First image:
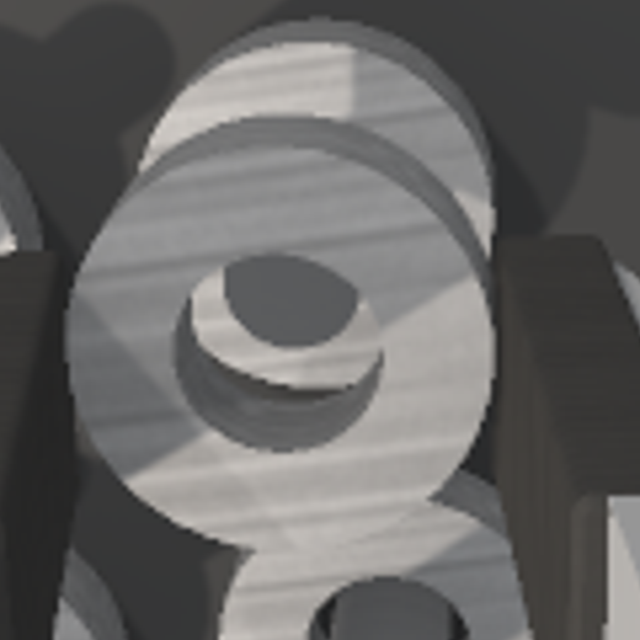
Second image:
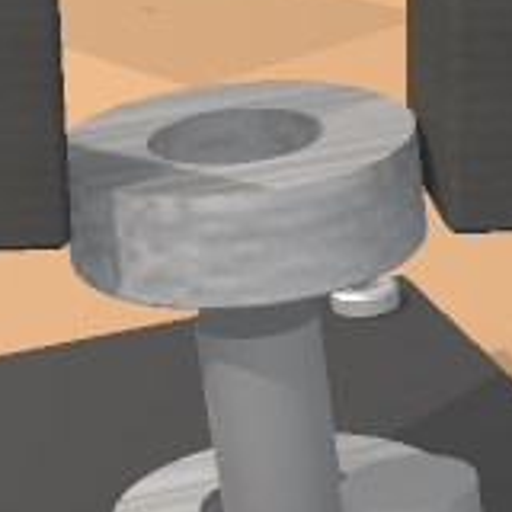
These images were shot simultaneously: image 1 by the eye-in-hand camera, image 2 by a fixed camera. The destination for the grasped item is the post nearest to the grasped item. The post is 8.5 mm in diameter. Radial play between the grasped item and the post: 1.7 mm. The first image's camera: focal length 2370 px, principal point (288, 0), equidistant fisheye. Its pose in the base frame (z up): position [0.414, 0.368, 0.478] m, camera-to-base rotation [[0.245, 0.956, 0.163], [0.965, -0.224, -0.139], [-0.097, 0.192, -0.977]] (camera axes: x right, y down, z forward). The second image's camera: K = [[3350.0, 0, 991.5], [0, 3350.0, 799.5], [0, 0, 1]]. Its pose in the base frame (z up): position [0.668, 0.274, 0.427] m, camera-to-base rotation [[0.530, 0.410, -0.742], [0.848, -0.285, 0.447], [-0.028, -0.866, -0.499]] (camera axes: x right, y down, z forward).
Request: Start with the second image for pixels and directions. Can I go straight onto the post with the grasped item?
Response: Yes. It's lined up and straight, so guide it straight on.
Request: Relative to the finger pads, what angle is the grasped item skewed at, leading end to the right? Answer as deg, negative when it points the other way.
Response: 6
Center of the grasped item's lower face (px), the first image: (290, 310)
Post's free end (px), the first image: (292, 283)
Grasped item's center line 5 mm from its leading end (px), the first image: (282, 337)
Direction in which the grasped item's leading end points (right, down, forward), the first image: [0.09, -0.19, 0.98]
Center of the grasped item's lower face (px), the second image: (251, 246)
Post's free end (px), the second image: (256, 315)
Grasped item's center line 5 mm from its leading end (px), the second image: (241, 176)
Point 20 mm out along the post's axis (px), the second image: (214, 34)
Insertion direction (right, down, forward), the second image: [0.03, 0.87, 0.50]
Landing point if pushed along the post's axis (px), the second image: (261, 314)
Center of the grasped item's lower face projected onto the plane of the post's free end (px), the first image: (298, 284)
